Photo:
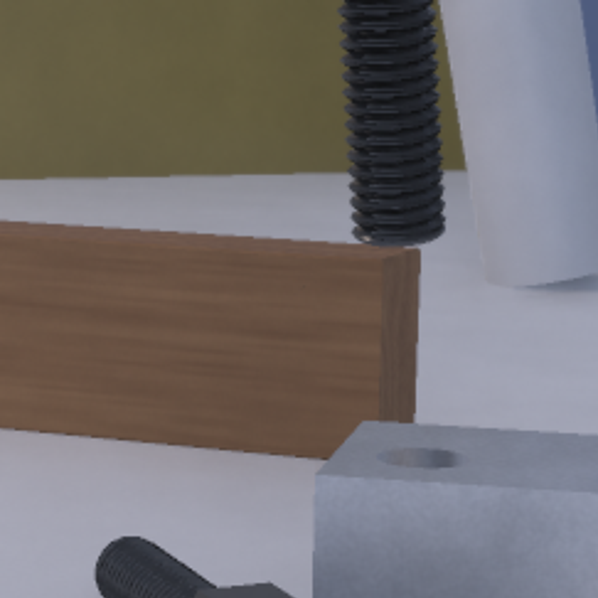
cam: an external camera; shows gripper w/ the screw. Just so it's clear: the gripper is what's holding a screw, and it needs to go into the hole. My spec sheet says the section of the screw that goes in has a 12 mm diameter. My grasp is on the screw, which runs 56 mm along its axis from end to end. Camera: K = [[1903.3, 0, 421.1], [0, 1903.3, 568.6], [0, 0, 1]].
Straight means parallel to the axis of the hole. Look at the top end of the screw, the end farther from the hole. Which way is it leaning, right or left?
Left
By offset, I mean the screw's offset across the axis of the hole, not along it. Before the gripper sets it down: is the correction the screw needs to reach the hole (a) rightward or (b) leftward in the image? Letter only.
a
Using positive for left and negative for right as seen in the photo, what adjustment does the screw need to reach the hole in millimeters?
-4.1 mm
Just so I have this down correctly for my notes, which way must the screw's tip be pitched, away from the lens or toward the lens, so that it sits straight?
Toward
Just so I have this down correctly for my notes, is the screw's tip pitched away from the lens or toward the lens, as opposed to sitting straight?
Away
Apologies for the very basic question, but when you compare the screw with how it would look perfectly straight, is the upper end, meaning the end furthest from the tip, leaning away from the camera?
No
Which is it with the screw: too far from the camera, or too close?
Too close to the camera, 2.3 mm.
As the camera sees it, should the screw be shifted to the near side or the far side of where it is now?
the far side
